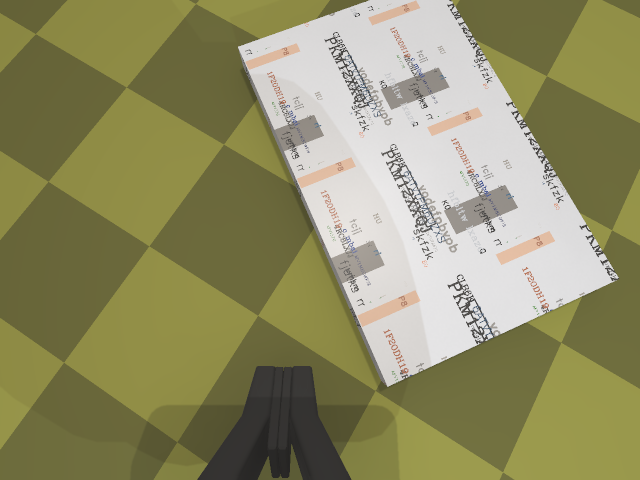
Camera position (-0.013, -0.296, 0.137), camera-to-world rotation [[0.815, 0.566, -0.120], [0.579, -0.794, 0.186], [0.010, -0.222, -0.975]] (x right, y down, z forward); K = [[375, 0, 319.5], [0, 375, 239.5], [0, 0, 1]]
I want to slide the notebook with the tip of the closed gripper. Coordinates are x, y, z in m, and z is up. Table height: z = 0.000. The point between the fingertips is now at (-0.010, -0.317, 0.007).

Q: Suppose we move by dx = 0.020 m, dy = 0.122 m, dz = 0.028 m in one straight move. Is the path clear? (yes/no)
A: no

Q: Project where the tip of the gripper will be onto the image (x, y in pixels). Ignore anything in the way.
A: (568, 91)

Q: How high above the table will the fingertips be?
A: 0.035 m

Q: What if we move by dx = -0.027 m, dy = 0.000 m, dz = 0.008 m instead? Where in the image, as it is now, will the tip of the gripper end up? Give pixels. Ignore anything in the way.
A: (213, 333)
